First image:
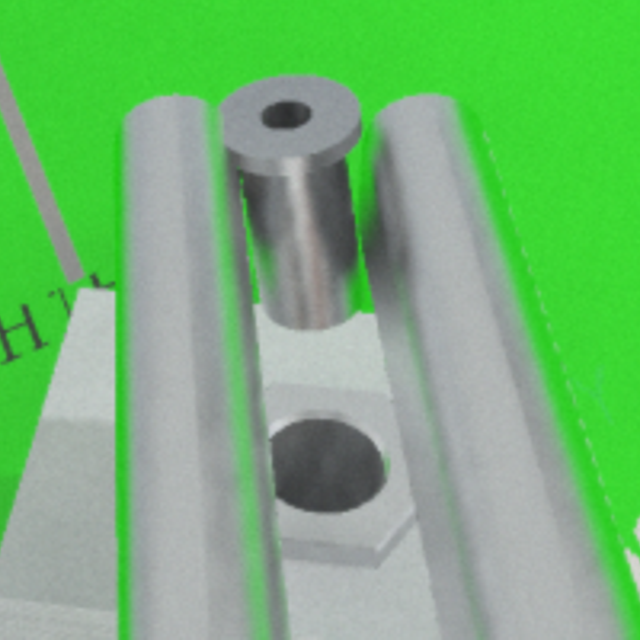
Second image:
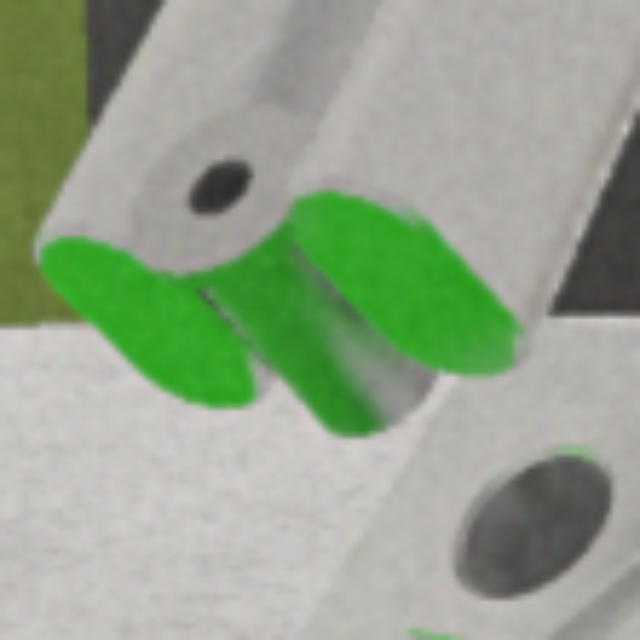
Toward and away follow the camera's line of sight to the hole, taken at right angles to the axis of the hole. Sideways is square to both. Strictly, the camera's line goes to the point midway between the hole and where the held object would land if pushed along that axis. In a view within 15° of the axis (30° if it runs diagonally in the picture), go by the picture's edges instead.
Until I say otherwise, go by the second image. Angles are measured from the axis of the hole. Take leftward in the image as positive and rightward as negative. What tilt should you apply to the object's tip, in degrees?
-2°

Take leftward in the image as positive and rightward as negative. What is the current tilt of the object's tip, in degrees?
2°

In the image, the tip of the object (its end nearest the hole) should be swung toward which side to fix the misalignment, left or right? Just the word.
right

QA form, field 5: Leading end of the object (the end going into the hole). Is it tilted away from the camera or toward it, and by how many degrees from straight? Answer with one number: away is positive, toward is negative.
6°

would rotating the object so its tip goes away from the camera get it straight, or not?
no

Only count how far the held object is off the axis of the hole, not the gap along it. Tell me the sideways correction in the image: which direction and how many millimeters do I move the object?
Right, 1.4 mm

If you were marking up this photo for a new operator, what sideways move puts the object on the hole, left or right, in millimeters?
Right, 1.4 mm

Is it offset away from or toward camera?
Toward

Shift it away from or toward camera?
Away

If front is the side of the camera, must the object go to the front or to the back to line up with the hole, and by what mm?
To the back, 2.0 mm.
